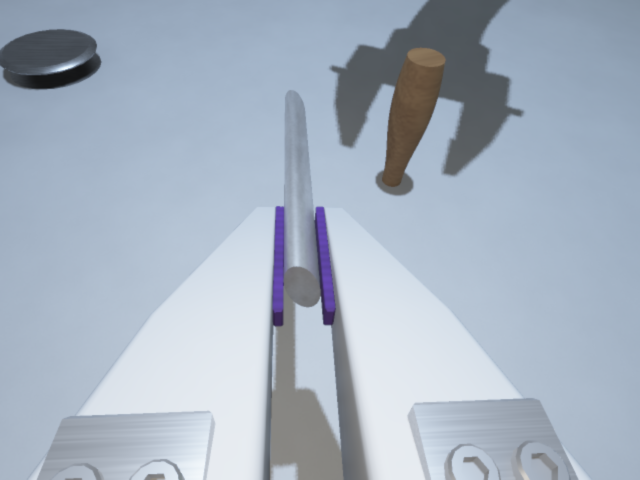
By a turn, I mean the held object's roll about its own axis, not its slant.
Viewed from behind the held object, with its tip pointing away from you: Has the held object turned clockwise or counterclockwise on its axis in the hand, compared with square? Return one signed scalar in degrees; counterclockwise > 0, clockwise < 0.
16

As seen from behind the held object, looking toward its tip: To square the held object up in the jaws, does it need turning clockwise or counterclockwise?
clockwise

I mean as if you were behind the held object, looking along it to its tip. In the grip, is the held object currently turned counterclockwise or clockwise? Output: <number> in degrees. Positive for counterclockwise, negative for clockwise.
16
